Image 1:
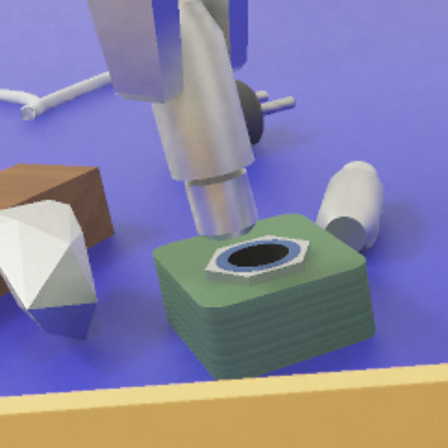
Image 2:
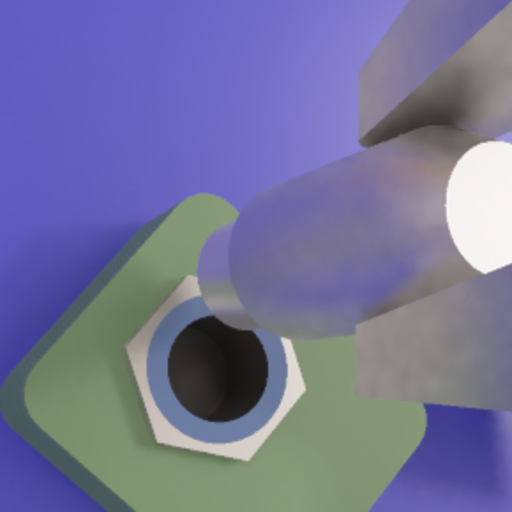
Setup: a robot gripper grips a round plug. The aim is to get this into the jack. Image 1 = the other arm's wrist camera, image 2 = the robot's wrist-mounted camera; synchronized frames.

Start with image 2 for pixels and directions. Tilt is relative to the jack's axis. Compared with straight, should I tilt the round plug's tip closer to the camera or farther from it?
Farther from the camera.

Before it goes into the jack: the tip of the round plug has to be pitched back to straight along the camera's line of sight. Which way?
Away from the lens

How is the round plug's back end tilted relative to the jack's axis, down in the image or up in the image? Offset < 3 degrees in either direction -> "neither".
neither

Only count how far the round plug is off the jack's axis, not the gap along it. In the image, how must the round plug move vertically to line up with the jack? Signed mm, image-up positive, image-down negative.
-10 mm

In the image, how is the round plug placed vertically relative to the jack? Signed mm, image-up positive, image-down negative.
+10 mm
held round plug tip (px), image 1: (230, 233)
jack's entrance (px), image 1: (258, 255)
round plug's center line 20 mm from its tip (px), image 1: (205, 138)
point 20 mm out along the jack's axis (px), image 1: (242, 167)
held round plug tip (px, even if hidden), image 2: (239, 277)
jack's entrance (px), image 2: (218, 368)
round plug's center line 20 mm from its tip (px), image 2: (329, 254)
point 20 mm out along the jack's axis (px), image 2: (284, 356)
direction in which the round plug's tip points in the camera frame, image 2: [-0.47, -0.02, 0.88]
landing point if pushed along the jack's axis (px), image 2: (213, 287)
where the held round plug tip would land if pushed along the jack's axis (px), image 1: (238, 273)
